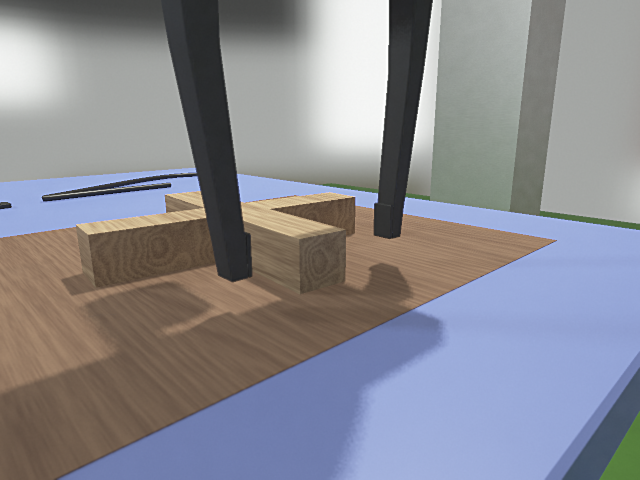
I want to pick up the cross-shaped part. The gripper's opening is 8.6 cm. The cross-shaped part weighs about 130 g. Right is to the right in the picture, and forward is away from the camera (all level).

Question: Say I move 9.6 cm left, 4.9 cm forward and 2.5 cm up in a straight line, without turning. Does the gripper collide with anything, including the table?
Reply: No.
